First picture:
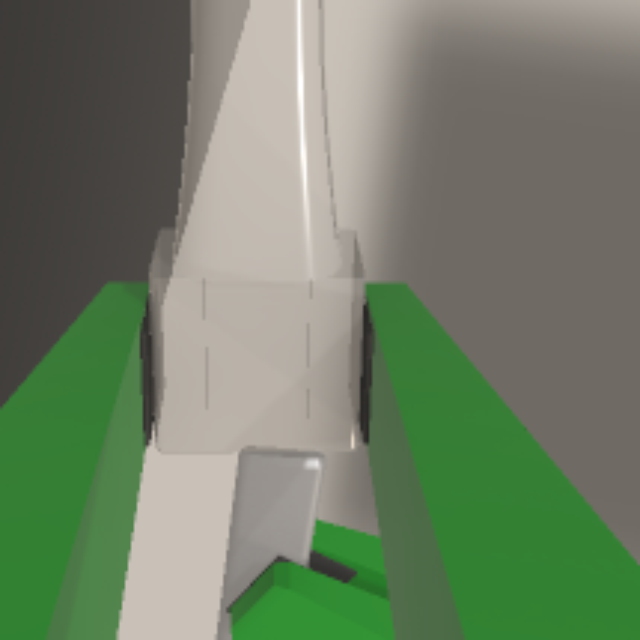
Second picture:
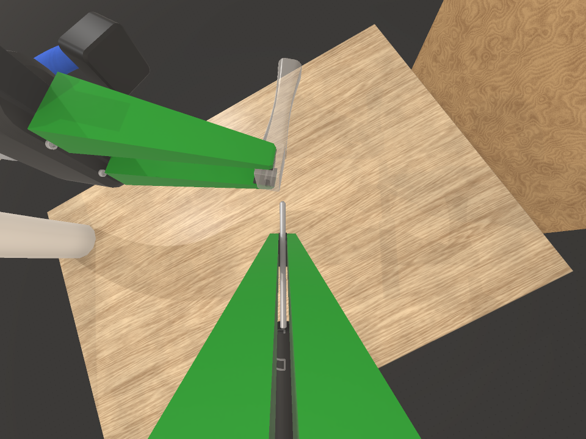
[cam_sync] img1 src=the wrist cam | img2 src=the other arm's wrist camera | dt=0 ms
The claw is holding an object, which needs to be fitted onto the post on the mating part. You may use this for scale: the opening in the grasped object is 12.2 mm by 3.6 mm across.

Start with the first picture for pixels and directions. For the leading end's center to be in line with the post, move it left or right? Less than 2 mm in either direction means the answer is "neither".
right

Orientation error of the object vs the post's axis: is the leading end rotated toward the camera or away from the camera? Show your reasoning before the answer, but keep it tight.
Leading end at (257, 419)
30 mm back along its center line: (257, 182)
If it were straight, that would be at (285, 203)
The difference has a component of 21.7 px away from the camera
At about 4.5 px/mm, that's 21.7 / 4.5 = 4.8 mm
Its rear end leans asin(4.8 / 30) = 9° that way, so its leading end points toward the camera
=> toward

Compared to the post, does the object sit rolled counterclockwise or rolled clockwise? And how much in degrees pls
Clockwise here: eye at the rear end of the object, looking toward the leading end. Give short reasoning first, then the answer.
Across its leading end, its midline runs from (159, 420) to (353, 418)
Matched to the post, that would run from (159, 420) to (353, 418)
So it's rolled about 0°
=> 0°

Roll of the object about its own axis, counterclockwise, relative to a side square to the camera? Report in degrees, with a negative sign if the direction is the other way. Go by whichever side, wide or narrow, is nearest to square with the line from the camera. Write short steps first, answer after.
Across its leading end, its midline runs from (159, 420) to (353, 418)
Square to the camera, that would run from (159, 420) to (353, 418)
So it's rolled about 0°
=> 0

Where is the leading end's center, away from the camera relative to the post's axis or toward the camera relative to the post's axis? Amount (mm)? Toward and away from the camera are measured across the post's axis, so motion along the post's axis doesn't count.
toward, 9.7 mm

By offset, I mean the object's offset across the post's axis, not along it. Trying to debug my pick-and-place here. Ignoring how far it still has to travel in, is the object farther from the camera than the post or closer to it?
Closer

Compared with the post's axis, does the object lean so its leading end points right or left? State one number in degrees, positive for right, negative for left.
7

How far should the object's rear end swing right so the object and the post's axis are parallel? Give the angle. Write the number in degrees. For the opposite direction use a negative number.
7
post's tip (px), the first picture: (283, 452)
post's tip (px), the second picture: (282, 203)
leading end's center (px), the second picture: (267, 183)
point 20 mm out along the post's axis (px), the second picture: (282, 170)
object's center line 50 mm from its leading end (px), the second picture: (281, 115)
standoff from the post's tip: 13.5 mm
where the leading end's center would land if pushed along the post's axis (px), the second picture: (267, 204)
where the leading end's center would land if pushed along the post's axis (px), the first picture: (246, 500)

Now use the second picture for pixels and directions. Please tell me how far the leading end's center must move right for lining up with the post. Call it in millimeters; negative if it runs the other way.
9.1

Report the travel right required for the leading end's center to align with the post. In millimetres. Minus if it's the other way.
9.1
